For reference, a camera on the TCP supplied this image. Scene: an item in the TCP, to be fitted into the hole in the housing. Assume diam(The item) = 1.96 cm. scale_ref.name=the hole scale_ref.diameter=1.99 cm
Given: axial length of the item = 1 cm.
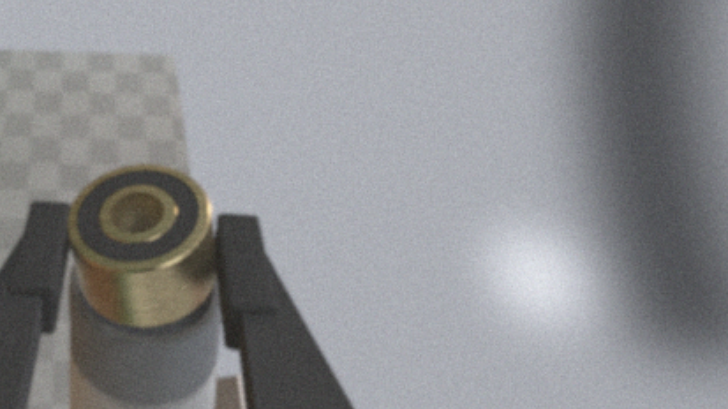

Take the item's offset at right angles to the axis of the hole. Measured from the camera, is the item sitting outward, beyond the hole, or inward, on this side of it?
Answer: Inward
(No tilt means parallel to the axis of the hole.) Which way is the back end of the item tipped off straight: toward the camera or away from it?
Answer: The back end is tipped toward the camera.
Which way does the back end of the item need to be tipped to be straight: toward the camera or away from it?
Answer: The back end needs to be tipped away from the camera.
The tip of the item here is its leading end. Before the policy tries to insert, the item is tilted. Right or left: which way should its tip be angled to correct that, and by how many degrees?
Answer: Left, 10 degrees
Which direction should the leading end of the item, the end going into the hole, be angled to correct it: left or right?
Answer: left
